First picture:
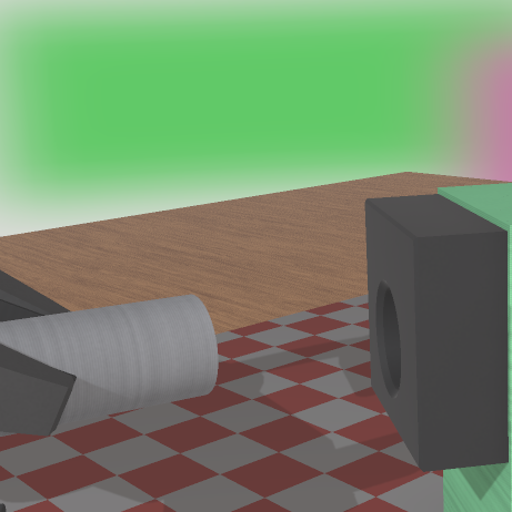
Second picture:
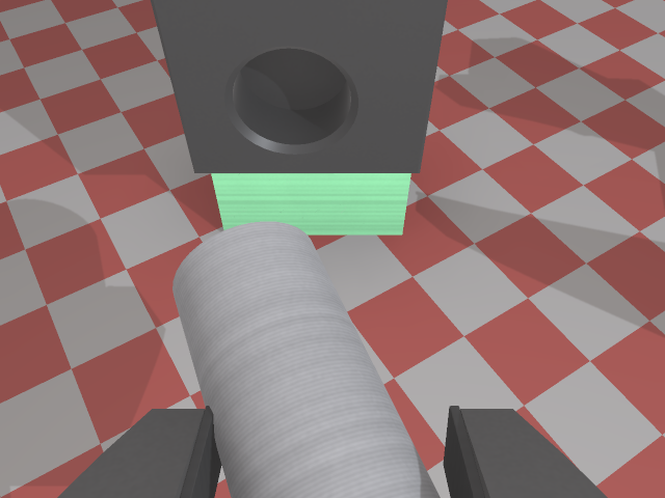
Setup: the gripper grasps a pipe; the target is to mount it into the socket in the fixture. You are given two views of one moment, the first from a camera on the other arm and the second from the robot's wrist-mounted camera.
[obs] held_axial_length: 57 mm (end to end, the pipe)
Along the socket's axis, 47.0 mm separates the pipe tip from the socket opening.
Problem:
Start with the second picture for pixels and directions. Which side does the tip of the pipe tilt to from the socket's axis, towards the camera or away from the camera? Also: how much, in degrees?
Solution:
Away, 4.9°
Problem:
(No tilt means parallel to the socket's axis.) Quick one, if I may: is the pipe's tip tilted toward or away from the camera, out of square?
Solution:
Away
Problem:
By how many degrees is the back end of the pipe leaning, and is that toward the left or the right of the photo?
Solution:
21.5°, toward the right.
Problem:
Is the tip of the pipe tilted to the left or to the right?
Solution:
The tip is tilted to the left.
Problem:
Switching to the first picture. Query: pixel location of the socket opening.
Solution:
(387, 338)
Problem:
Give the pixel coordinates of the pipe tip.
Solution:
(197, 344)
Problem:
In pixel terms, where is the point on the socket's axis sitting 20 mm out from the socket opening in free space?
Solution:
(308, 345)
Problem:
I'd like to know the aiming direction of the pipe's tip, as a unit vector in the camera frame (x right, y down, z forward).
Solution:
[0.85, -0.11, 0.51]
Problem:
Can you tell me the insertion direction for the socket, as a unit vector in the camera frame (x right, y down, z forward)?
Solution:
[0.99, -0.07, 0.16]
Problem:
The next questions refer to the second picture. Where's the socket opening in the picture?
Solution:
(291, 104)
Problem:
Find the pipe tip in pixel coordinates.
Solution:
(246, 274)
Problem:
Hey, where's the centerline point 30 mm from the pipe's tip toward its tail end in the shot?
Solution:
(307, 431)
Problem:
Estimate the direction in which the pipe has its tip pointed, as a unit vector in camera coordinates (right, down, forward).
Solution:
[-0.37, -0.71, 0.59]
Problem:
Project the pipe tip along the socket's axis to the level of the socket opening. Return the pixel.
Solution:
(265, 101)
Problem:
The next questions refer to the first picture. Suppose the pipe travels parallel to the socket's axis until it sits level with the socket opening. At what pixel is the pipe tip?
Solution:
(382, 328)
